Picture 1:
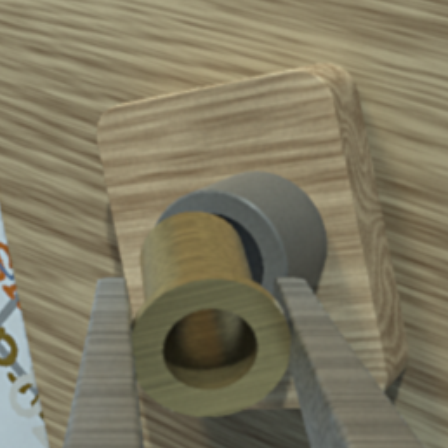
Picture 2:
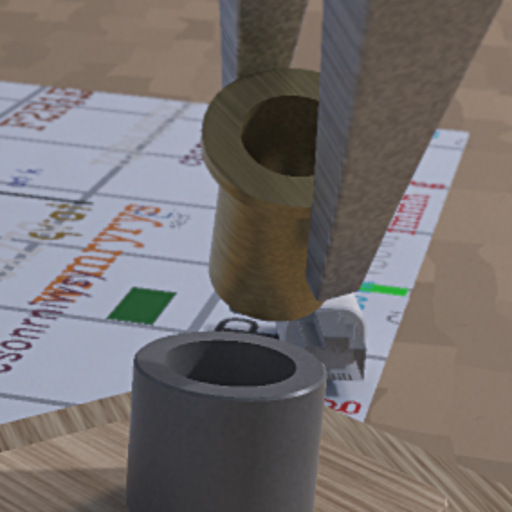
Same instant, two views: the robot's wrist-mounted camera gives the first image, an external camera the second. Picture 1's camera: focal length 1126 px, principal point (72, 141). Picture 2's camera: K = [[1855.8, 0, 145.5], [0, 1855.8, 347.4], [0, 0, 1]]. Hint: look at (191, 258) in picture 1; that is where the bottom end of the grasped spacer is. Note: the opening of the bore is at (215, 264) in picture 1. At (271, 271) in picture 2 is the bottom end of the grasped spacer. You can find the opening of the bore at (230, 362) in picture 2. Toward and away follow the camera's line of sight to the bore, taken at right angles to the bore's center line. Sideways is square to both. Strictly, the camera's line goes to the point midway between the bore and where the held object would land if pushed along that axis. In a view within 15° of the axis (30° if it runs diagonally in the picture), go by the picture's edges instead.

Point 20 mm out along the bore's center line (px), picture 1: (160, 294)
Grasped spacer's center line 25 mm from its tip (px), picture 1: (209, 348)
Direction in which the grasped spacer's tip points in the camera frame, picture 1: [0.00, -0.39, 0.92]
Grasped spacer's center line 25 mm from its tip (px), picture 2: (294, 137)
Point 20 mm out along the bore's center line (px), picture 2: (241, 213)
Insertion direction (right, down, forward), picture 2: [-0.06, 0.94, 0.34]
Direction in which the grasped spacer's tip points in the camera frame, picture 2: [-0.05, 0.59, 0.81]
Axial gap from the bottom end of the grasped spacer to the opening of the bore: 12 mm
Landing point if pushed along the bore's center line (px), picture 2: (263, 363)
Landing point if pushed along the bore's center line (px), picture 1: (224, 241)

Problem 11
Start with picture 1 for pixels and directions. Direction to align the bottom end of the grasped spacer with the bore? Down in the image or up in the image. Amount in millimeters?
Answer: Down, 3 mm

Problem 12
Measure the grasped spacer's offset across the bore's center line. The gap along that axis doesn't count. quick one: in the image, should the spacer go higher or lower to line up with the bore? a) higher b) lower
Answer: b

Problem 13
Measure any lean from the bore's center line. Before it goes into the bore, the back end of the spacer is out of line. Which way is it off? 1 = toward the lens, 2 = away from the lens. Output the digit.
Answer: 1

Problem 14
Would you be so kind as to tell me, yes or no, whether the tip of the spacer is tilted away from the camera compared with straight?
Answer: Yes

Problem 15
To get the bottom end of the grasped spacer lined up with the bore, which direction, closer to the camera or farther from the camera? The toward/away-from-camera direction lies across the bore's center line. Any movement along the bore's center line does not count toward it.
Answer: Farther

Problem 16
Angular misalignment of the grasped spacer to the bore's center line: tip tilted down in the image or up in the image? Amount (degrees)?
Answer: Up, 28.4 deg

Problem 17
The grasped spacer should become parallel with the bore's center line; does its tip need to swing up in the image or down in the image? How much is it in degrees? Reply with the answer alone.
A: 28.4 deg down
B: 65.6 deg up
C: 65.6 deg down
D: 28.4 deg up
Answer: A
